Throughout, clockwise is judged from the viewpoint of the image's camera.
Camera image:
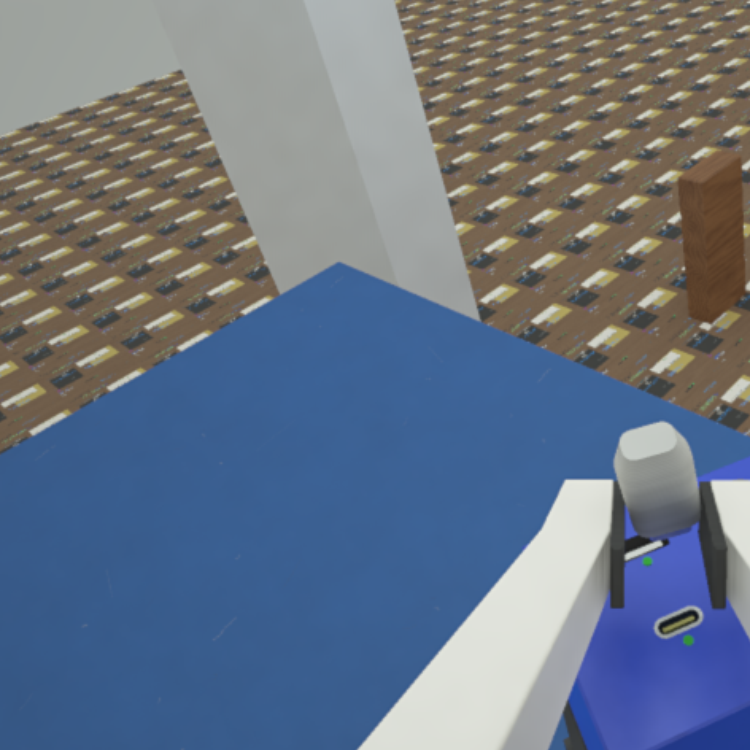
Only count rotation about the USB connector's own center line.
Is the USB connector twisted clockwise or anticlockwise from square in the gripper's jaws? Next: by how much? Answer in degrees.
Anticlockwise, 13 degrees
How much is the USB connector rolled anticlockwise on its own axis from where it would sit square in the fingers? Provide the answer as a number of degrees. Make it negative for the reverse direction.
13
